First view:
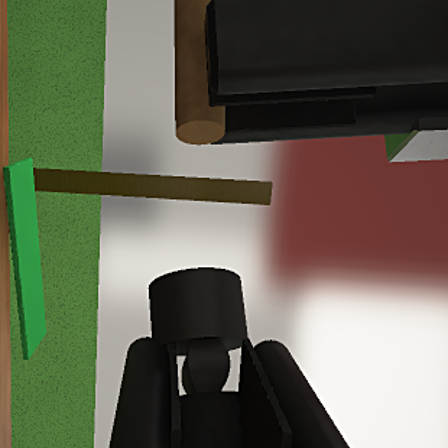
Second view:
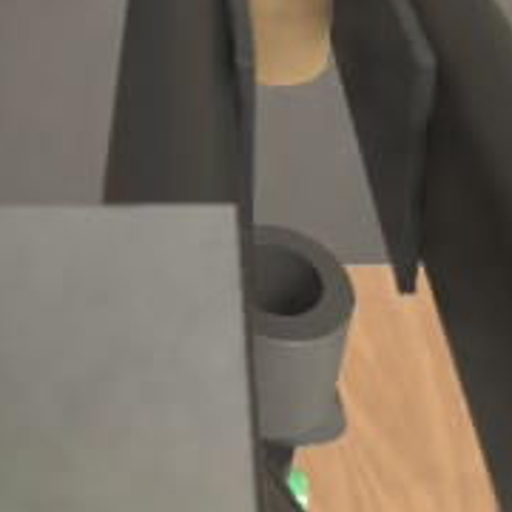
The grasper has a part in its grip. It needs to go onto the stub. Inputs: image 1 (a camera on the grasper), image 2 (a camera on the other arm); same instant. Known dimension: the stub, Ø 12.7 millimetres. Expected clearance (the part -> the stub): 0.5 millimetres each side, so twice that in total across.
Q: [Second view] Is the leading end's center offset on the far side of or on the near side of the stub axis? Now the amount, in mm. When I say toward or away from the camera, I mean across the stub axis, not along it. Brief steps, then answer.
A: The second view: leading end at (276, 278), stub at (277, 55)
The first view: leading end at (194, 283), stub at (200, 133)
Let g be the gap along the axis, d the offset away from the second view's camera, and s the offset to the right in the second view
s ≈ 1.0 mm
In the second view it looks 31.0 mm out along the axis: 0.83 g - 0.56 d = 31.0
In the first view it looks -2.0 mm across the axis (right is positive): -1.0 d + 0.08 s = -2.0
Solving: g = 38.8 mm, d = 2.1 mm
Answer: 2.1 mm to the far side
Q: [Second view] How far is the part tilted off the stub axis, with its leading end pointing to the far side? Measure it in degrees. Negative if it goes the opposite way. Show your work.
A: Leading end at (276, 278)
10 mm back along its center line: (265, 334)
If it were straight, that would be at (274, 331)
The difference has a component of 5.3 px to the near side
At about 5.84 px/mm, that's 5.3 / 5.84 = 0.9 mm
Its rear end leans asin(0.9 / 10) = 5° that way, so its leading end points to the far side
Answer: 5
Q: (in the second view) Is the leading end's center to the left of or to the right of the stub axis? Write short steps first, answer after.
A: Leading end at (276, 278), stub at (277, 55)
Gap along the axis ≈ 38.9 mm
Pushed straight on, it lands at (285, 46)
Its miss has a component of 8.0 px right
Scale that way ≈ 7.75 px/mm
Offset = 8.0 / 7.75 = 1.0 mm
Answer: right
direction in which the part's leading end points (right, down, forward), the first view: [-0.08, -0.96, 0.28]
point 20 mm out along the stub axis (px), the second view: (272, 181)
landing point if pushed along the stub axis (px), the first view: (192, 135)
